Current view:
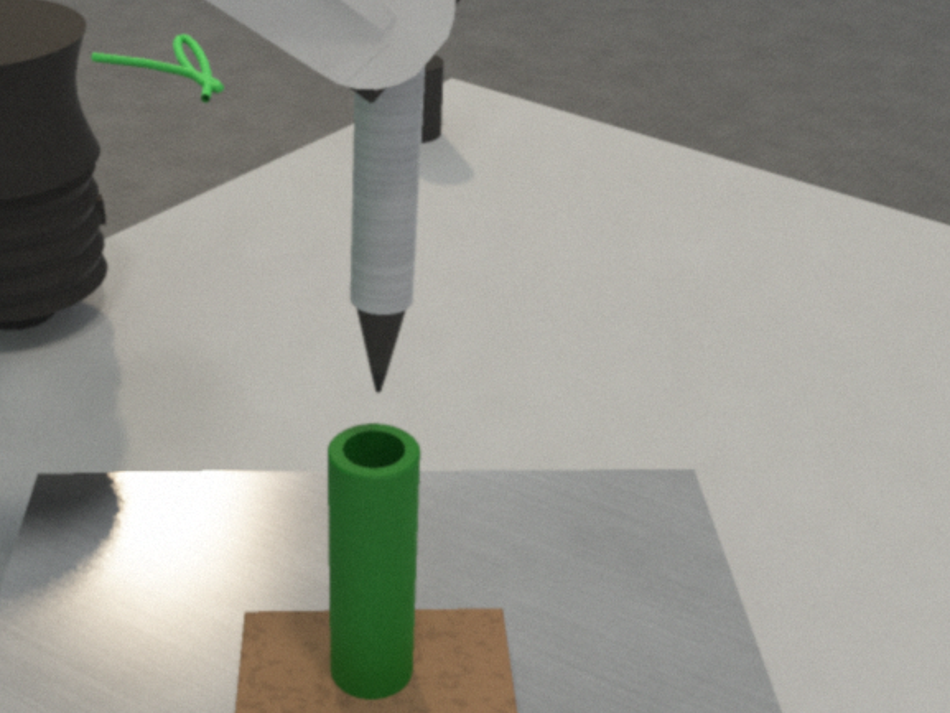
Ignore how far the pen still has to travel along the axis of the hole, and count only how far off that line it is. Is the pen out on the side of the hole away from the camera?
Yes

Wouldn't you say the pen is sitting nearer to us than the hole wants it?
No

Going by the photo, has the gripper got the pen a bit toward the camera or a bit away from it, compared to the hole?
A bit away from the camera, 1.5 mm.

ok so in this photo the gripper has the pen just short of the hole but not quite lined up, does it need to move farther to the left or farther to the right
farther to the left

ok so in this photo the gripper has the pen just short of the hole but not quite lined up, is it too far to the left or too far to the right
too far to the right

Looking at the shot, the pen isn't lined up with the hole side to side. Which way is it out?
Right

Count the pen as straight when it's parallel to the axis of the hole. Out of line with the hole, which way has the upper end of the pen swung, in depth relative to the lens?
Away from the lens

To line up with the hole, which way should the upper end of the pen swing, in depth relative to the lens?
Toward the lens
